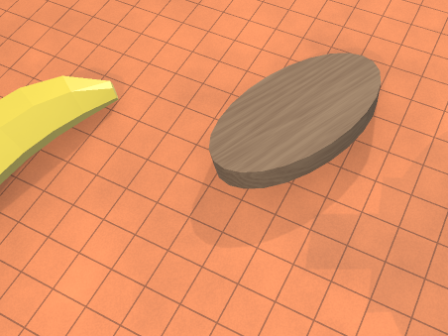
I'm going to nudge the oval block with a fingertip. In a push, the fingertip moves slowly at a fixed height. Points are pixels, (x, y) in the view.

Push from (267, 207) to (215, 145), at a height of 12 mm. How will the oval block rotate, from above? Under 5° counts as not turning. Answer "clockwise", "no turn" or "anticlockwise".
clockwise
